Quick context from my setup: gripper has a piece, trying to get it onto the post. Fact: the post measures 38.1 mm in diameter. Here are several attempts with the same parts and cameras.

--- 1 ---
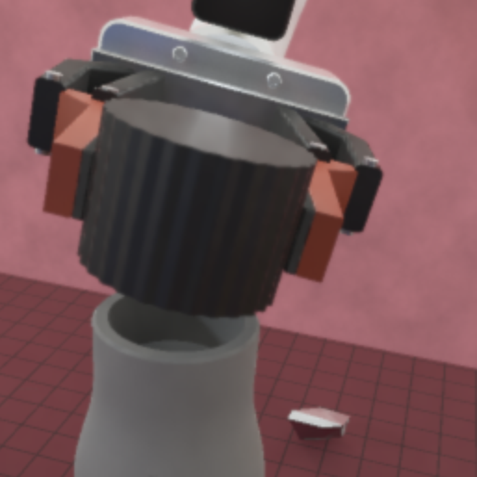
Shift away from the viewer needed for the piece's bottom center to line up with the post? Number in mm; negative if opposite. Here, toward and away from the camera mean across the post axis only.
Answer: 3.1

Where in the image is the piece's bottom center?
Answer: (177,272)

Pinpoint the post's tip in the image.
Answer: (176,316)

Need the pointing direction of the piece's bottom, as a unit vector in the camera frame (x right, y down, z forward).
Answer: [-0.25, 0.86, 0.46]

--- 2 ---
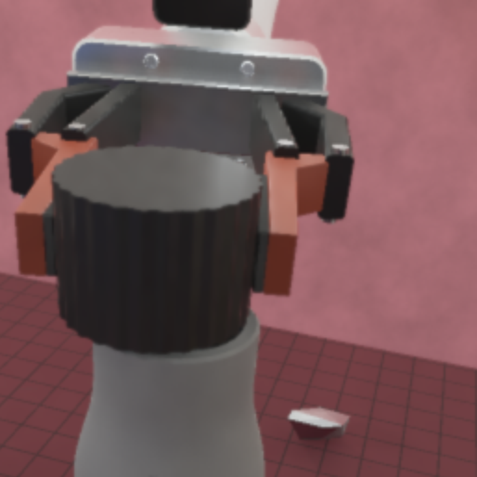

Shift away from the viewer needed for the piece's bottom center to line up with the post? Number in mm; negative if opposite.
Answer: -1.6

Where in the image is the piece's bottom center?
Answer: (154,306)

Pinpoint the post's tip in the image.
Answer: (176,316)

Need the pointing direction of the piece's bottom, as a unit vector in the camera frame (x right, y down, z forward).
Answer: [-0.07, 0.84, 0.53]

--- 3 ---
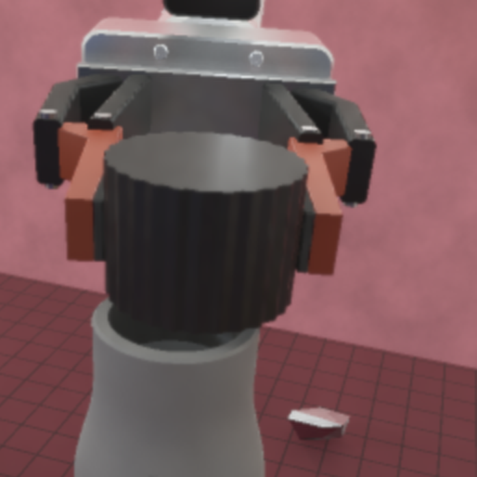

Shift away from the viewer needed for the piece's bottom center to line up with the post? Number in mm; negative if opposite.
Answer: -6.0

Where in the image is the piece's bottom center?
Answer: (199,288)

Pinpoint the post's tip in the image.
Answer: (176,316)

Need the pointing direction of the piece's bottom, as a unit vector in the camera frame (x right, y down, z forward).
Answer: [-0.06, 0.85, 0.53]

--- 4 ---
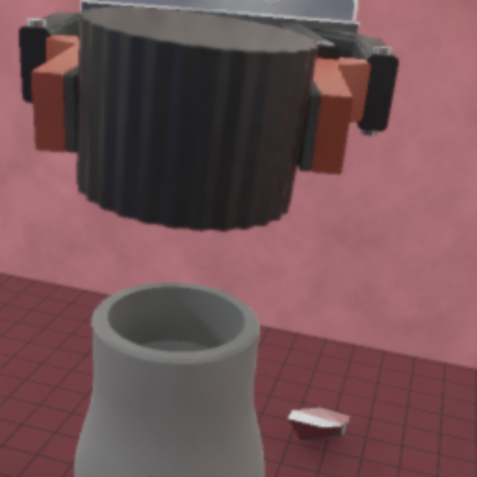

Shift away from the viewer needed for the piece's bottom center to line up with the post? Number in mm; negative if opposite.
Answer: 2.8

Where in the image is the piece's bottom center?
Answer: (184,190)

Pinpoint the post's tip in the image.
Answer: (176,316)

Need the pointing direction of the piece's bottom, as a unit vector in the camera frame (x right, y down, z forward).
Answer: [-0.12, 0.84, 0.53]

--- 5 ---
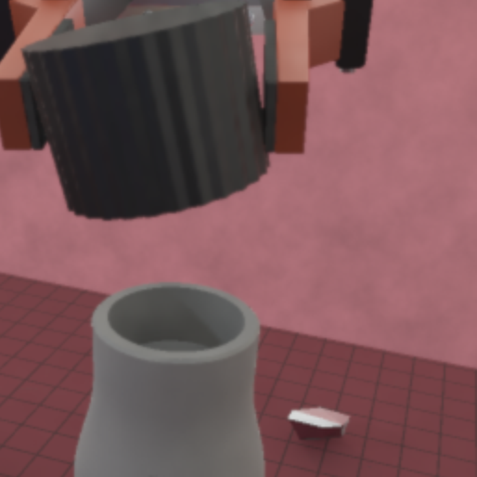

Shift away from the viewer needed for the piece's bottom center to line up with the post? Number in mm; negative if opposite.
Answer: -3.0

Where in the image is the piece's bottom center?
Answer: (167,181)

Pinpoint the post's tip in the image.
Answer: (176,316)

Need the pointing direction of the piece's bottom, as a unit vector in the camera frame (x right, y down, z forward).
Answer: [0.18, 0.84, 0.51]

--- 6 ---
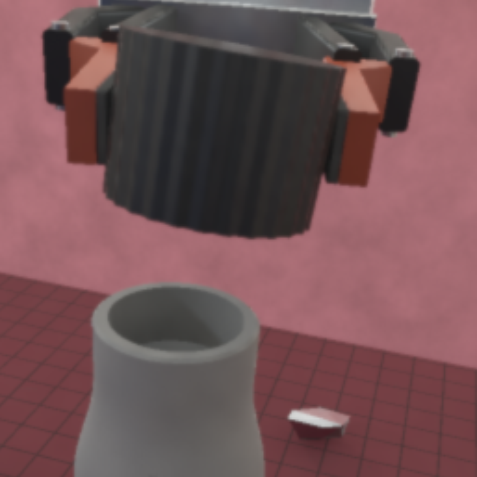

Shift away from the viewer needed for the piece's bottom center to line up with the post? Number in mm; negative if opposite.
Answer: 2.0

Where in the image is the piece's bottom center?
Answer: (207,205)

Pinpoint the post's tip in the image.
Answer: (176,316)

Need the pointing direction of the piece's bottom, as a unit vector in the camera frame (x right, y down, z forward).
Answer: [-0.17, 0.88, 0.44]

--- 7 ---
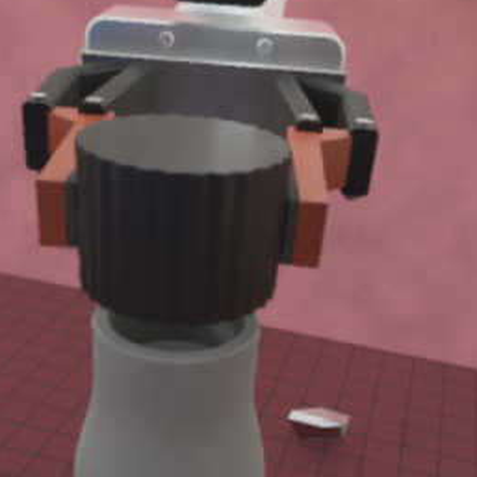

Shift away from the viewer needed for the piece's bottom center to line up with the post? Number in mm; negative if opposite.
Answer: 0.0

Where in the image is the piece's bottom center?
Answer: (178,279)

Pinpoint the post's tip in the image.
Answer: (176,316)

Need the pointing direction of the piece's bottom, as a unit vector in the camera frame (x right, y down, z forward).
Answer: [-0.07, 0.84, 0.53]

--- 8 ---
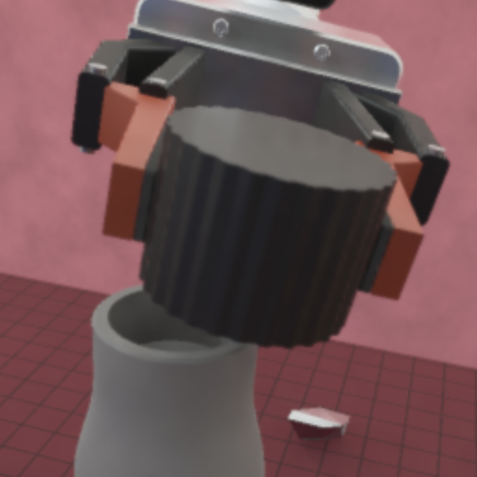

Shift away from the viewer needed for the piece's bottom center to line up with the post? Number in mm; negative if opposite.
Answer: 12.5

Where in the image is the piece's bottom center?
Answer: (243,291)

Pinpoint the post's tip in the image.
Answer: (176,316)

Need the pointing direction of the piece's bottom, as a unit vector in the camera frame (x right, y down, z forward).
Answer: [-0.22, 0.82, 0.53]
